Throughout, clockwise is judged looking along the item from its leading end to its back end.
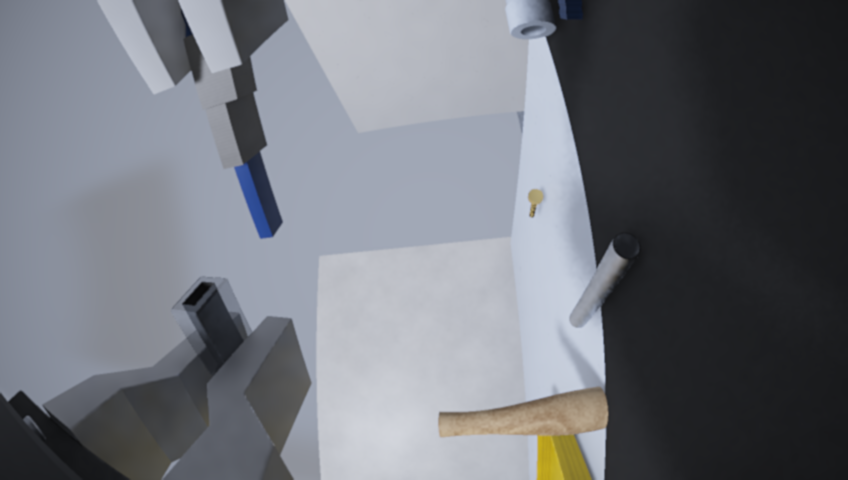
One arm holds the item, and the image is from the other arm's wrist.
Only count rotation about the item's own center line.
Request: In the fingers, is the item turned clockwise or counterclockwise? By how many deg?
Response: 7° clockwise
